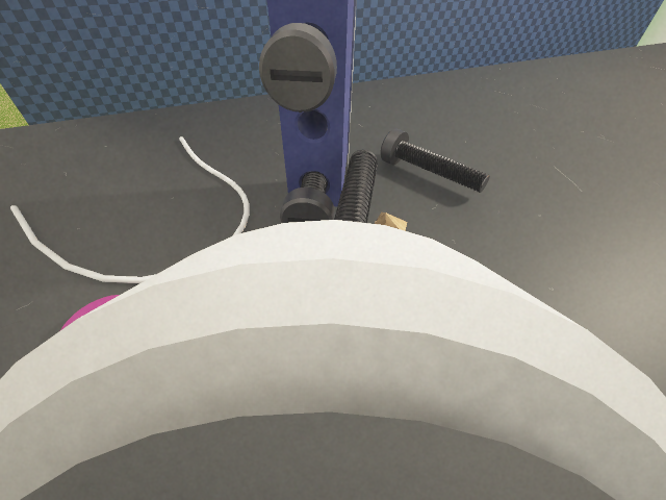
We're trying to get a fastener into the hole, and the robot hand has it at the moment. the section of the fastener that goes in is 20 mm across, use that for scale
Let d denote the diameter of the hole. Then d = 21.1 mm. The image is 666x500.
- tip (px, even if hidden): (363, 160)
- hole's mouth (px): (312, 126)
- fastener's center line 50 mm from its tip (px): (352, 211)
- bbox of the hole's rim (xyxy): [297, 111, 327, 140]
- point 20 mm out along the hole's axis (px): (307, 140)
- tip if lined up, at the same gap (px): (309, 134)
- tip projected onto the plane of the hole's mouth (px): (364, 152)
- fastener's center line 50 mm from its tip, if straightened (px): (361, 205)
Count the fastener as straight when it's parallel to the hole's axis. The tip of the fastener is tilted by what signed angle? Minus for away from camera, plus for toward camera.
+6°
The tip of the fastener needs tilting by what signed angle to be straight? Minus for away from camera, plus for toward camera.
-6°
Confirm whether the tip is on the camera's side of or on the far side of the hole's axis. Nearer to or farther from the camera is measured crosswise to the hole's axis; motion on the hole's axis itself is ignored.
far side
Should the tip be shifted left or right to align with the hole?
left
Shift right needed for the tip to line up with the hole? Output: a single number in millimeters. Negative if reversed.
-40
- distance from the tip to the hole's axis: 41 mm
